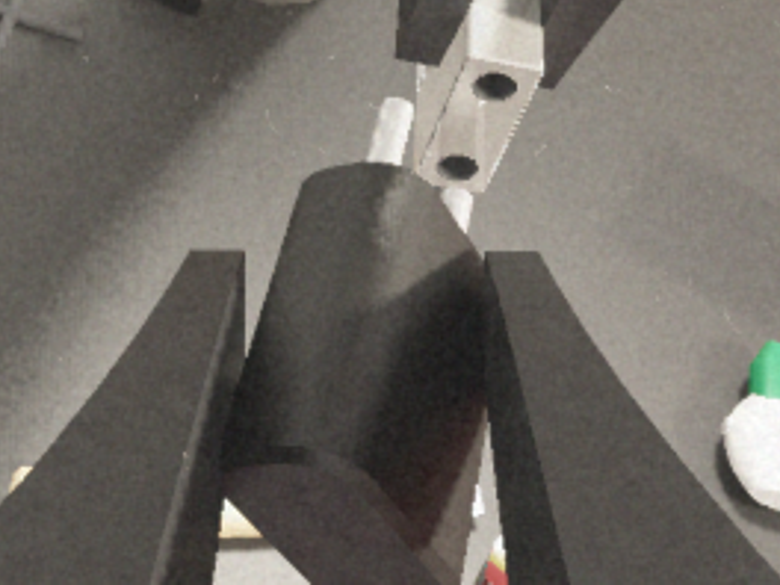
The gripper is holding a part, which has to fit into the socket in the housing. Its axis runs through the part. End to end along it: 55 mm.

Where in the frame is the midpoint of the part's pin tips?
[428, 151]
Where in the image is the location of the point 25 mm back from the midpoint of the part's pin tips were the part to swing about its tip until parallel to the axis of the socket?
[423, 314]
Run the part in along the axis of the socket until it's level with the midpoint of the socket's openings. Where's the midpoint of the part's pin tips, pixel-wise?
[429, 117]
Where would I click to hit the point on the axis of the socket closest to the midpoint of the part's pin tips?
[475, 163]
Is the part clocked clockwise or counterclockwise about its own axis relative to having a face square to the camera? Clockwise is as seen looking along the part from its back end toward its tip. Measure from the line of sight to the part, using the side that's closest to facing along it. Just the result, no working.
Counterclockwise
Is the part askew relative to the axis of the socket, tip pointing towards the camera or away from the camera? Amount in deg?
2° away
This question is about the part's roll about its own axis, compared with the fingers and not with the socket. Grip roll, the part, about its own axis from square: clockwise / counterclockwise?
Counterclockwise
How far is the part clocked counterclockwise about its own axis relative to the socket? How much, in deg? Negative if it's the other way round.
41
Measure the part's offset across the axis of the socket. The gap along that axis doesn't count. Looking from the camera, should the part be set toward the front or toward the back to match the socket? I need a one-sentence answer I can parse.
It should be set toward the back.
